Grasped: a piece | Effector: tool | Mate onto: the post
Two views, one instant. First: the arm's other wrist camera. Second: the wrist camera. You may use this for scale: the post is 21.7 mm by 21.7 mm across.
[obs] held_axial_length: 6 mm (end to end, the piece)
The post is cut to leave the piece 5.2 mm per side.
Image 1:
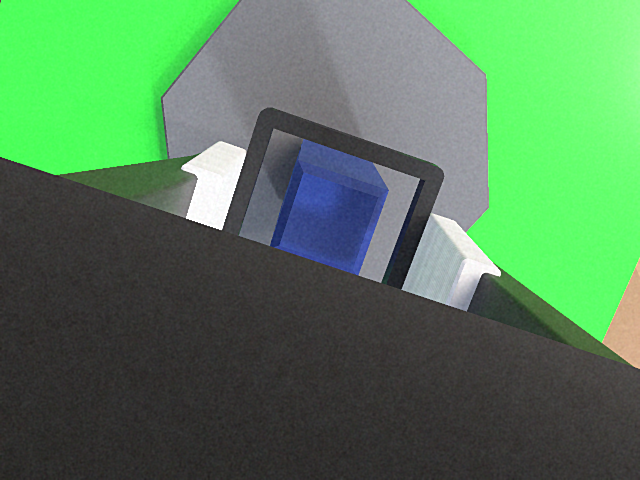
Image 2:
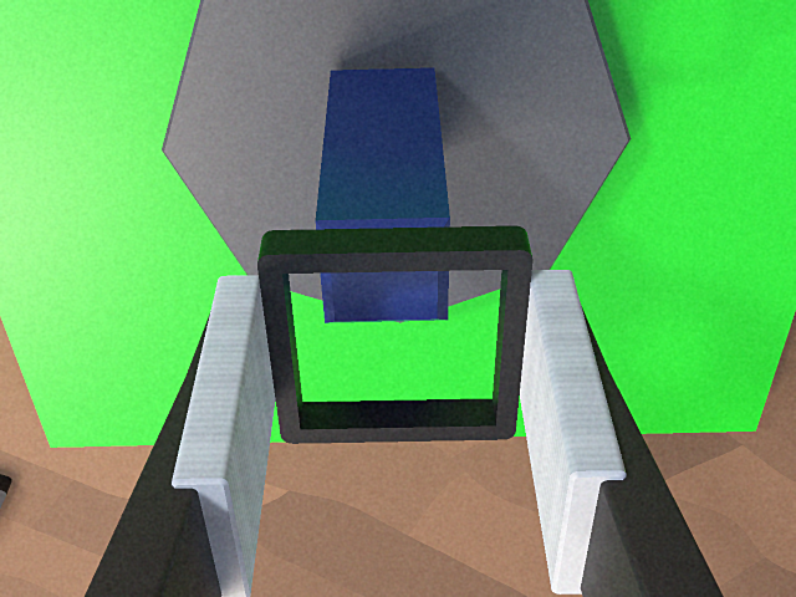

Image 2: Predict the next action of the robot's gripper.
It's lined up and straight, so push it straight on.
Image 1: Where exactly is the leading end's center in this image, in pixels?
(323, 223)
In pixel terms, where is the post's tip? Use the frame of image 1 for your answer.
(328, 221)
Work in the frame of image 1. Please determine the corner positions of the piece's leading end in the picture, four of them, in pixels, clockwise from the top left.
(263, 104), (442, 166), (378, 333), (208, 278)
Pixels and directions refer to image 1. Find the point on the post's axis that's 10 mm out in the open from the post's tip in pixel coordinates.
(329, 230)
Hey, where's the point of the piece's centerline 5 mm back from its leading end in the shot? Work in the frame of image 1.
(323, 228)
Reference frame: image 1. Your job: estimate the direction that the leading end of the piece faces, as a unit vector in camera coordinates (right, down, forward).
[0.00, -0.22, 0.98]
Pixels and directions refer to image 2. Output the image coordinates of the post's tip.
(384, 279)
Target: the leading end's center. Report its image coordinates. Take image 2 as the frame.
(396, 328)
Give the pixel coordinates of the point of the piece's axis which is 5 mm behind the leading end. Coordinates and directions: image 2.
(396, 349)
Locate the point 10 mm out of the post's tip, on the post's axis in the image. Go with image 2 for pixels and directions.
(384, 318)
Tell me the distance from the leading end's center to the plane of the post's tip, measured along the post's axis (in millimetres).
10.9
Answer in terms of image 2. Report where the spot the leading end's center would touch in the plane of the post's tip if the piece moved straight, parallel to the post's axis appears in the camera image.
(395, 285)
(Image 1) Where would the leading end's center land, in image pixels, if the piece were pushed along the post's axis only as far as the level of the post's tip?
(322, 213)
